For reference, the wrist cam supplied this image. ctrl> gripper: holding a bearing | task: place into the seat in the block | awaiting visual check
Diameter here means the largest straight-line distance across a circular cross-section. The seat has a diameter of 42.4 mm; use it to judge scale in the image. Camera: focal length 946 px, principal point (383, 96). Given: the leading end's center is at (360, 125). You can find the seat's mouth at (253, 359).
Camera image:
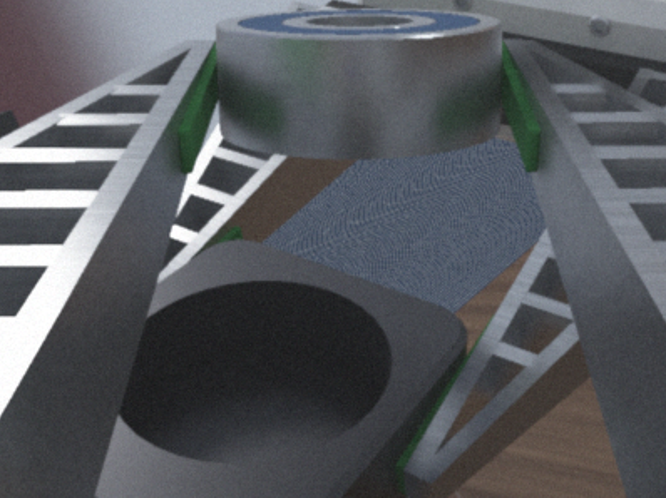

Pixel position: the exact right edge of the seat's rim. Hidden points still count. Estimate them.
(391, 352)

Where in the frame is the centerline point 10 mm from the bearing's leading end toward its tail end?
(359, 59)

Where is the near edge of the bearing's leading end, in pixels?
(371, 159)

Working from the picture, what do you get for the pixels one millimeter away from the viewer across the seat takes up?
4.2

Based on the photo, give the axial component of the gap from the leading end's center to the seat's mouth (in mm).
34 mm

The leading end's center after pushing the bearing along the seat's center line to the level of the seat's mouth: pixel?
(360, 316)

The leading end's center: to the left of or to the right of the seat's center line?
right

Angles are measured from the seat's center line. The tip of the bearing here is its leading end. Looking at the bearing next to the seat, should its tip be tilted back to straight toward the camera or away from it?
Its tip should be tilted back away from the camera.

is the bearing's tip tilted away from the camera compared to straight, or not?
no

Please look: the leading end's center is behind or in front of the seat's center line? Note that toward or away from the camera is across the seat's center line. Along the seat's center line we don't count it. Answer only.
behind

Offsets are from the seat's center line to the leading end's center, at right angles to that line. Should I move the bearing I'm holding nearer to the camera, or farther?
I should move it nearer.
